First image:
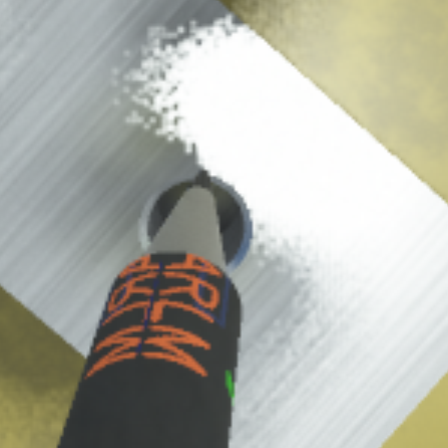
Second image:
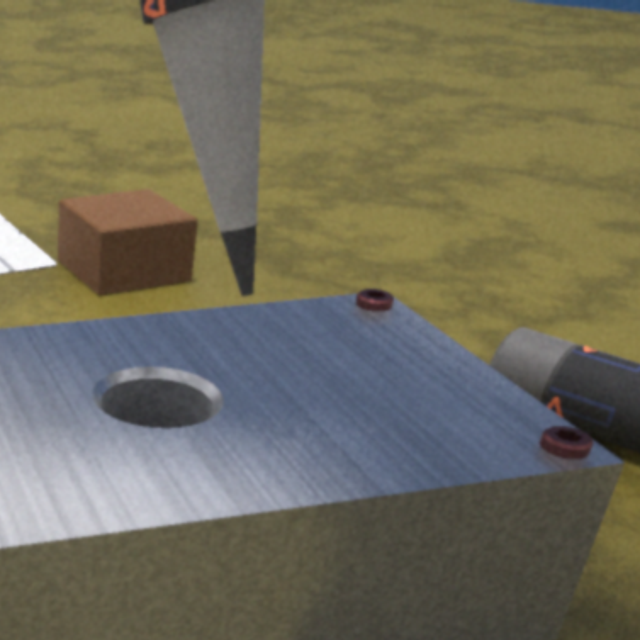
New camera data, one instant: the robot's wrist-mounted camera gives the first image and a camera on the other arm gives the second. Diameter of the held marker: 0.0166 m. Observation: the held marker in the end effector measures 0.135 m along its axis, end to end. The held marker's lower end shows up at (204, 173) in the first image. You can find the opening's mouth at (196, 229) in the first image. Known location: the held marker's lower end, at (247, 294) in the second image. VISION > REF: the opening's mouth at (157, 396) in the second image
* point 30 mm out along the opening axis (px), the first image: (193, 269)
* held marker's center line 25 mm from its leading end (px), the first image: (186, 257)
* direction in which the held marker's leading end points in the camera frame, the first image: [0.03, -0.35, 0.94]
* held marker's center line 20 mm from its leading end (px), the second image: (227, 146)
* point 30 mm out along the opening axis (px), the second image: (173, 207)
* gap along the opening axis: 20.6 mm
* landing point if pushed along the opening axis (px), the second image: (230, 423)
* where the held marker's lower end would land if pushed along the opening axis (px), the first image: (204, 157)
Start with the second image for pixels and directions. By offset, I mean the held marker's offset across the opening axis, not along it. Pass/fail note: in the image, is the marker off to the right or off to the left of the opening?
Off to the right
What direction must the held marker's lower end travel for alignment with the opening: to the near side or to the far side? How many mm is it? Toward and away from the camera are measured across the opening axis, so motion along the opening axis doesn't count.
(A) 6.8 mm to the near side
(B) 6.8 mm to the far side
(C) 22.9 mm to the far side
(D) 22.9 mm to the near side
B
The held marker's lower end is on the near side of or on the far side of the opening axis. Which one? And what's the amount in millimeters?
near side, 6.8 mm
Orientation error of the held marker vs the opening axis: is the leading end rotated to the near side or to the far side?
near side
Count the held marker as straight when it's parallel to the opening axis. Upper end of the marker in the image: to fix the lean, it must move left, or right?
right
